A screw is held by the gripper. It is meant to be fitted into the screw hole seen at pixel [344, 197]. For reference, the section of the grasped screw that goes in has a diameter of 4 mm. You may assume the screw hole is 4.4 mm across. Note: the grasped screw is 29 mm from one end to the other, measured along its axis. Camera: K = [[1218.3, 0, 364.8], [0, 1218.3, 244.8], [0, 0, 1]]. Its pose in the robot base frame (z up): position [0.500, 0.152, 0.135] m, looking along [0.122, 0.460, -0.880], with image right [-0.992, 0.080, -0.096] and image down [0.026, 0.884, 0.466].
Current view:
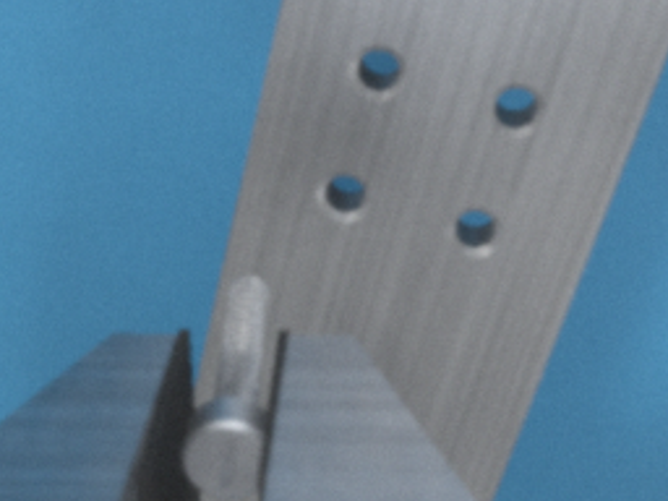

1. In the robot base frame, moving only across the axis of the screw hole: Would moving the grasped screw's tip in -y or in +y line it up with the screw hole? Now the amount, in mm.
4.8 mm -y
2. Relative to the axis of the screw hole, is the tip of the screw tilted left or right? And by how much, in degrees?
6° left
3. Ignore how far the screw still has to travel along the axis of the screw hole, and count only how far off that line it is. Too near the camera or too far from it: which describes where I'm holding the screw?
Too far from it.
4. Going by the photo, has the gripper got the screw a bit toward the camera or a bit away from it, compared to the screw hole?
A bit away from the camera, 7.7 mm.
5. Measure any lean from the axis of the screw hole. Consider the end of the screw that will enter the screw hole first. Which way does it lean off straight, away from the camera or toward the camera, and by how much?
Away from the camera, 4°
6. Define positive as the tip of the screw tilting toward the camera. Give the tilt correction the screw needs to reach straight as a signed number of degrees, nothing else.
4
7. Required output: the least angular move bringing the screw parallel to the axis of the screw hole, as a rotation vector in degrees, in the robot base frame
[-2, 7, 0]
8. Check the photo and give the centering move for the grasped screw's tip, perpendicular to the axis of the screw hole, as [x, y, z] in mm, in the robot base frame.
[-8.9, -4.8, 0.0]
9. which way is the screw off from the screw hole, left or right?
left
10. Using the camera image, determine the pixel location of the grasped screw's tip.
[249, 292]
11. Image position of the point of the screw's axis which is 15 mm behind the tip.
[239, 369]
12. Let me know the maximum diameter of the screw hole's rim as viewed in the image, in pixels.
41
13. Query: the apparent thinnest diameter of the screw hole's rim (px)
36
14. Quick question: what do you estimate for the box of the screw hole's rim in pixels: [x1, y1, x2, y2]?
[324, 179, 364, 215]
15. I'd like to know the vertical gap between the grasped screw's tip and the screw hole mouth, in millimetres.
11.6
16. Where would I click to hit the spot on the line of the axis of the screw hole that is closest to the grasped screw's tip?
[331, 248]
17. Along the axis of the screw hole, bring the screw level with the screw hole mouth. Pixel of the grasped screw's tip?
[268, 239]
